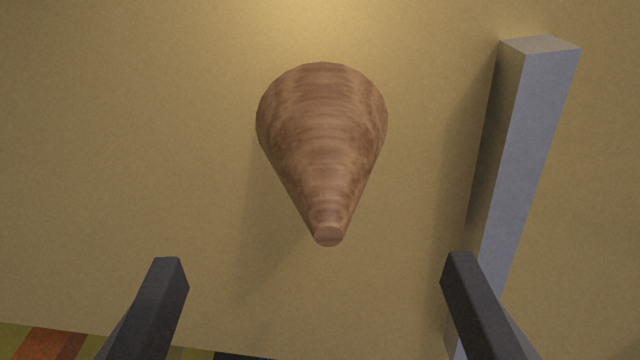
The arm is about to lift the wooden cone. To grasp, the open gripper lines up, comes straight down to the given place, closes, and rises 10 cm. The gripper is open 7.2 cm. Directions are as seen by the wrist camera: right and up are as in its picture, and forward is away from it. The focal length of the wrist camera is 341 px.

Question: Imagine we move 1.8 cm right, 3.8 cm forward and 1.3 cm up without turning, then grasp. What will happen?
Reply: It's held firmly, and lifts cleanly.

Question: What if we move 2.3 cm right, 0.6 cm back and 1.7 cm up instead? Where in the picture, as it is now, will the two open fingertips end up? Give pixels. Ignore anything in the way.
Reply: (264, 214) and (537, 210)

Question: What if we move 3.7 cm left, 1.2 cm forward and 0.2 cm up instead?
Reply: (80, 256) and (311, 252)

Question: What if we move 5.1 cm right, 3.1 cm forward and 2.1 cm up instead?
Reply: (356, 193) and (549, 190)

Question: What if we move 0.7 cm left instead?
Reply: (160, 272) and (418, 267)
